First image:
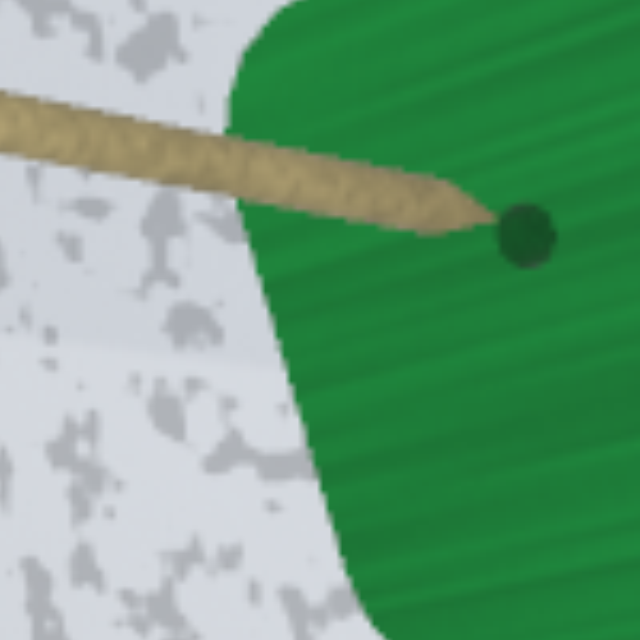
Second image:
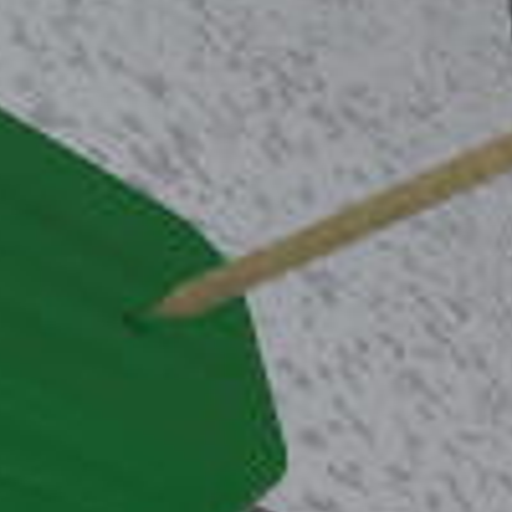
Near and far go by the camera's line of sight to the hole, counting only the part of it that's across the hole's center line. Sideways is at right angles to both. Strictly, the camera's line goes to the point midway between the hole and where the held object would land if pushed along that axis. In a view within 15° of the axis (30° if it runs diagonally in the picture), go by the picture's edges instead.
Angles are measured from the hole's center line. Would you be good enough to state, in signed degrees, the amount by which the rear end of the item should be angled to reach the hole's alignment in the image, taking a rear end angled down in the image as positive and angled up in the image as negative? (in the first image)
+20.1°
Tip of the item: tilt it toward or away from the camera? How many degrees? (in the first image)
Away, 5.2°
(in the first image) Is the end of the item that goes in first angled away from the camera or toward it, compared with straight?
toward
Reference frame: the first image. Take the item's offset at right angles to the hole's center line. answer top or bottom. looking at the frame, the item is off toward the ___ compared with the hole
top
